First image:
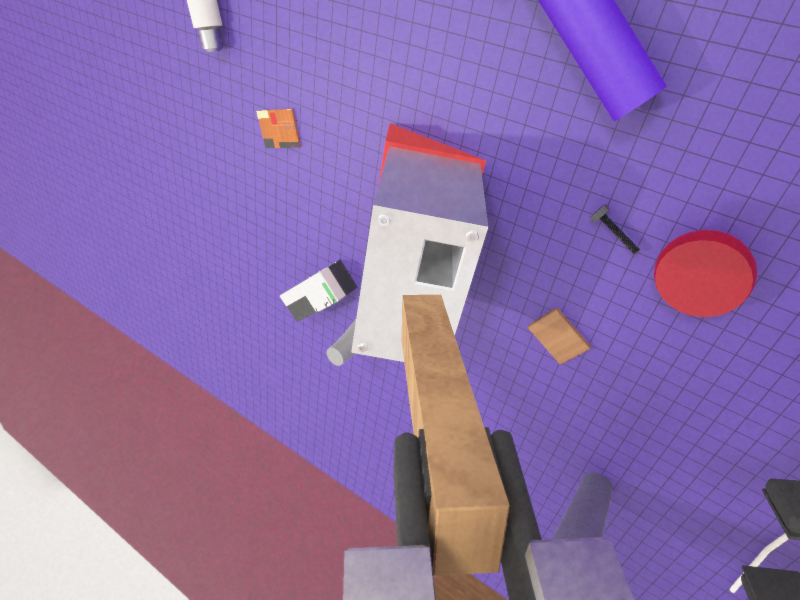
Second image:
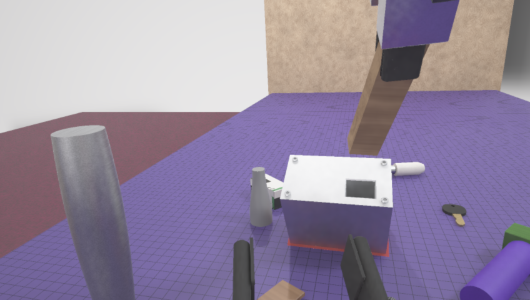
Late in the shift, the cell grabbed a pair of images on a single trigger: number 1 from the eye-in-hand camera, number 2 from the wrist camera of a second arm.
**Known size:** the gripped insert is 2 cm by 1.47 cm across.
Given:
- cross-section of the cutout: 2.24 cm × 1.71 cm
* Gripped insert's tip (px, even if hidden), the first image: [420, 317]
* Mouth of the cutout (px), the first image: [439, 265]
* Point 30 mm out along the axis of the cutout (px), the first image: [438, 306]
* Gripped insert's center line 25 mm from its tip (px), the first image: [428, 351]
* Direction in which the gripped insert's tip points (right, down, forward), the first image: [-0.06, -0.43, 0.90]
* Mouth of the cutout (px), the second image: [360, 188]
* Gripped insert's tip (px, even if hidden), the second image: [361, 147]
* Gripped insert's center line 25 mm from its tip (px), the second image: [370, 124]
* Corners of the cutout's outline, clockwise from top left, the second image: [346, 179], [375, 180], [375, 198], [345, 196]
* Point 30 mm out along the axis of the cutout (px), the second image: [361, 162]
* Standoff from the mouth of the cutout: 39 mm
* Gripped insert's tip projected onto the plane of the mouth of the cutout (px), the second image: [360, 181]
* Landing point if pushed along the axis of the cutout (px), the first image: [424, 263]
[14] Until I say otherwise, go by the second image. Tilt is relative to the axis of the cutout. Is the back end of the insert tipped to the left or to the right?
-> right
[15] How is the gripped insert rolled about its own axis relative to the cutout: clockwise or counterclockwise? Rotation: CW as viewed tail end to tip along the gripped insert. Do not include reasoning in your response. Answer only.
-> Counterclockwise
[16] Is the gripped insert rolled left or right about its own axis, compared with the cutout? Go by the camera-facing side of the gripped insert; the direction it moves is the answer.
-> Right
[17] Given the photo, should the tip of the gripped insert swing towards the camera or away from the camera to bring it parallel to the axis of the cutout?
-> Towards
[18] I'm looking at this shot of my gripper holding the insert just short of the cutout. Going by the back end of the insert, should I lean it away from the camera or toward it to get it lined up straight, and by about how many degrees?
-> Away from the camera, 6.3°
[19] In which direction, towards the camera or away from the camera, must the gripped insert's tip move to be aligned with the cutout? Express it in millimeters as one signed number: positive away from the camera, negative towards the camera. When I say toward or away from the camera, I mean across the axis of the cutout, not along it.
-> -7
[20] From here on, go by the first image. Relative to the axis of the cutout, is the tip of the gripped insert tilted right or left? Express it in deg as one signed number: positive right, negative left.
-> -8.0
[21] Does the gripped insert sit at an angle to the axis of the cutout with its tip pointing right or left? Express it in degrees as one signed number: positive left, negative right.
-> 8.0
